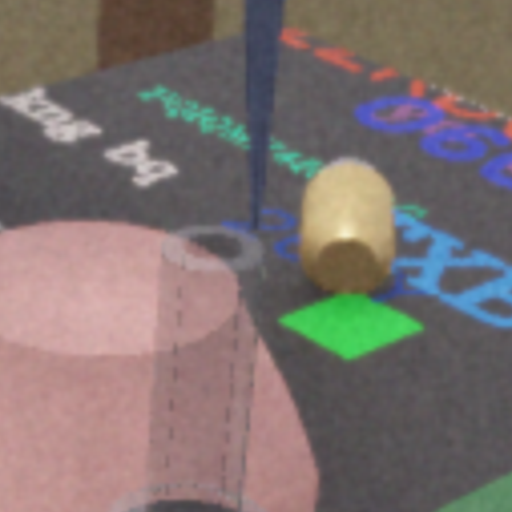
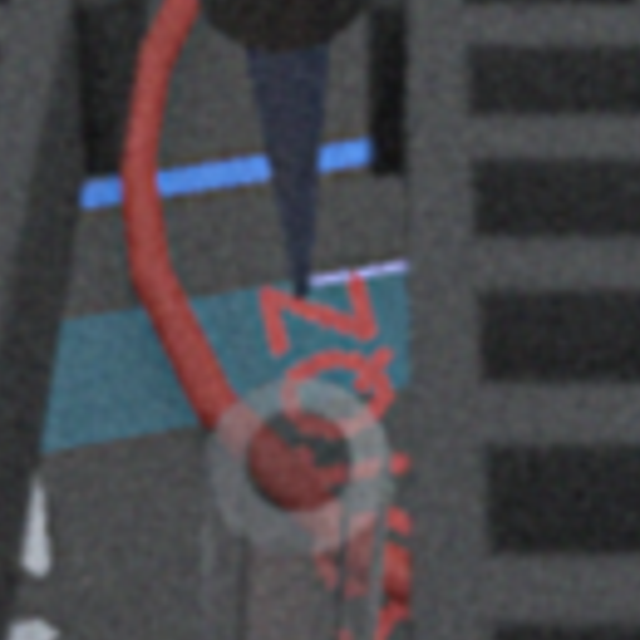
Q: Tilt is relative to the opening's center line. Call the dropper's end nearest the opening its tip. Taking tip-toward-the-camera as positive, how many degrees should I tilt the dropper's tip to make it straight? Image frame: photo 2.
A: 10 degrees
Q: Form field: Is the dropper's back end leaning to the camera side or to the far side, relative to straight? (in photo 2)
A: The back end leans 10° to the camera side.
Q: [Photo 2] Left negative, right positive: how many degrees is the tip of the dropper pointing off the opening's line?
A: 3°
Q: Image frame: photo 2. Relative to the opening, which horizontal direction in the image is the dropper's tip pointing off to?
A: Right
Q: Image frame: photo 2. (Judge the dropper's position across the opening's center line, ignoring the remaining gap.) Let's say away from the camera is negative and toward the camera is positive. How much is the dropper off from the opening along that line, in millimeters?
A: -10.4 mm
